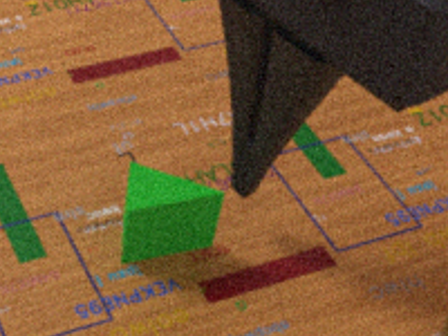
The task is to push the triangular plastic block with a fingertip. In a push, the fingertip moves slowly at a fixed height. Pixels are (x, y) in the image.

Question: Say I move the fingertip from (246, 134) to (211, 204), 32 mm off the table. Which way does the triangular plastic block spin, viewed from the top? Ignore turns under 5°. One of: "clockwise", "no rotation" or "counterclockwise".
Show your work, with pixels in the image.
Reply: In the image, it goes mostly down.
The center of mass is at (156, 215). Projected to the push's height, it's at (160, 194).
The push's line passes right of the center of mass.
Pushing down, right of the center of mass, turns it clockwise.
Answer: clockwise
